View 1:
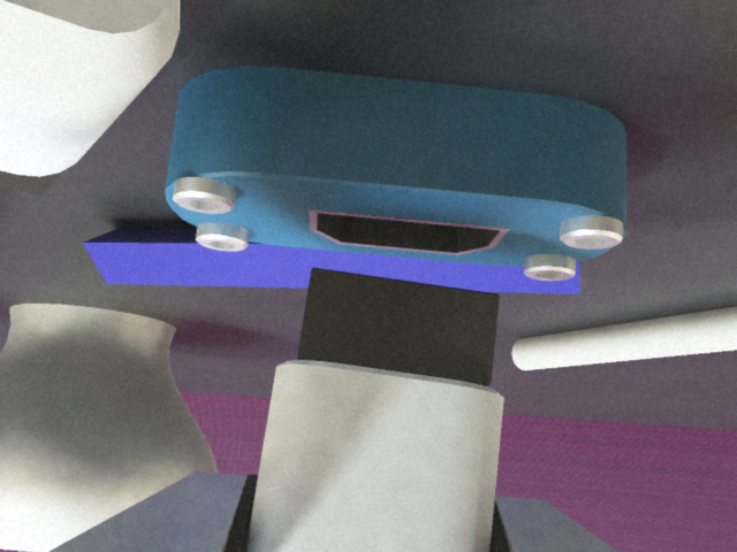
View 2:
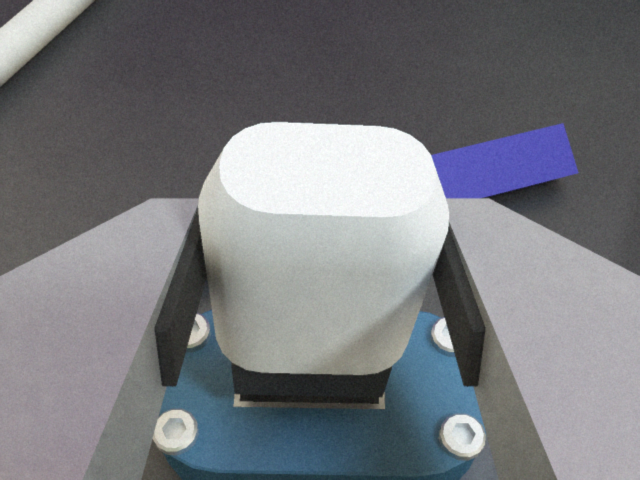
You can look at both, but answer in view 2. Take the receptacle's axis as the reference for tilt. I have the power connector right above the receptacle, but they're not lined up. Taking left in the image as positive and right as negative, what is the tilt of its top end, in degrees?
-3.2°
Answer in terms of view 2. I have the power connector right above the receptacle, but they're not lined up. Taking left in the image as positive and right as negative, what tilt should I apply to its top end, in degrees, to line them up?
3.2°
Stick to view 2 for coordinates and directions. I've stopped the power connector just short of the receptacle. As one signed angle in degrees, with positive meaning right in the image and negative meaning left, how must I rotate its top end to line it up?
-3.2°
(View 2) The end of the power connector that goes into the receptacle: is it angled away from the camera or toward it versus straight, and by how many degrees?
Away from the camera, 1.6°
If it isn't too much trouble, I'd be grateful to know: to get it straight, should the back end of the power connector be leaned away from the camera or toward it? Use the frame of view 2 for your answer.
Away
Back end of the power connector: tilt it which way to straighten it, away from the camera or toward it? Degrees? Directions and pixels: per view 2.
Away from the camera, 1.6°
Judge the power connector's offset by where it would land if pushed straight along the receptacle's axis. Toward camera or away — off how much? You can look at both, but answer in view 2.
2 mm toward the camera.
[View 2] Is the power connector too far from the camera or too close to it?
Too close to the camera, by 2 mm.
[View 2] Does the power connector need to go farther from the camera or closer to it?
Farther from the camera, by 2 mm.
